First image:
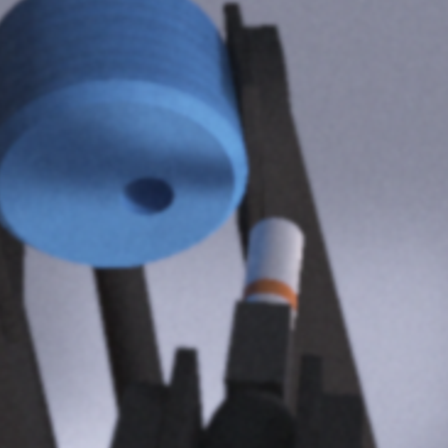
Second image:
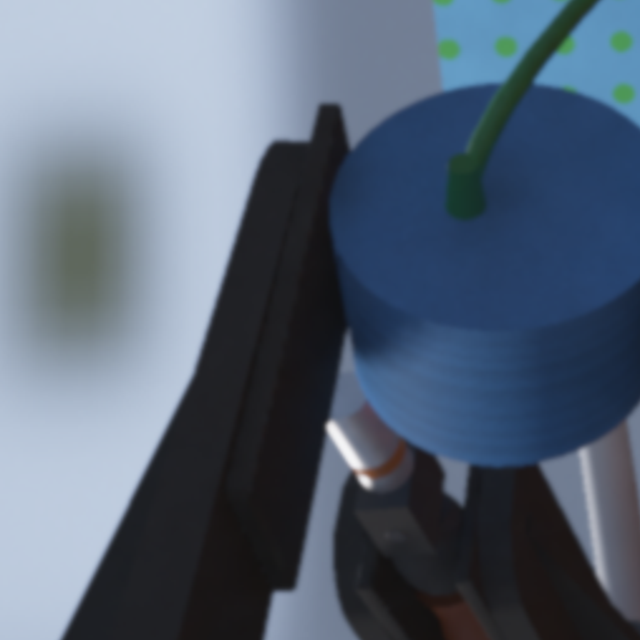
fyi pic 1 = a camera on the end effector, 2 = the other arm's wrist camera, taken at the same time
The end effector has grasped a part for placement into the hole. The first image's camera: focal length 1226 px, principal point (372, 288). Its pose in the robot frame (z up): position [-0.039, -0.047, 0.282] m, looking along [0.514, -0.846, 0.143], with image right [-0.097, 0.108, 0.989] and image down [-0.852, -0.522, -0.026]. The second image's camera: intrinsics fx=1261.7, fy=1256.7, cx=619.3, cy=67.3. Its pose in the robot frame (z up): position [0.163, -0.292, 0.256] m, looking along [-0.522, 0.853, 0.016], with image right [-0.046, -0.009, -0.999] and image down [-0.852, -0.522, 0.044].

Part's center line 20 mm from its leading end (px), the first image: (262, 350)
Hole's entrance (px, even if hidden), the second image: (476, 351)
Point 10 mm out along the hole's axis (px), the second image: (479, 403)
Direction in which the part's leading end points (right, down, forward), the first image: [0.04, -0.73, 0.68]
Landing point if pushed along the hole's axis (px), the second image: (332, 343)
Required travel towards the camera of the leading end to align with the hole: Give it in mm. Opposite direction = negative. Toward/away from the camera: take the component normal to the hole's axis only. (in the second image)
4.5
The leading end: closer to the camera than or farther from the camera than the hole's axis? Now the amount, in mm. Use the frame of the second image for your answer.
4.5 mm farther
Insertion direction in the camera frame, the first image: [-0.19, -0.76, 0.62]
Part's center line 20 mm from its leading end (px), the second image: (394, 479)
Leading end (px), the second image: (342, 395)
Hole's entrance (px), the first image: (147, 196)
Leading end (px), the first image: (276, 236)
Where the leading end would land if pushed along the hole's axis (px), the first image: (267, 183)
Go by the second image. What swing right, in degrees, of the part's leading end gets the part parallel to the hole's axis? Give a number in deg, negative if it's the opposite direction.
13
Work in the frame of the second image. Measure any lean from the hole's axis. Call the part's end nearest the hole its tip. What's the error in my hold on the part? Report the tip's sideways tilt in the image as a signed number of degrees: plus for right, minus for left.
-13°
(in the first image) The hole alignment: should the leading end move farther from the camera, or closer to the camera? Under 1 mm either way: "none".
none
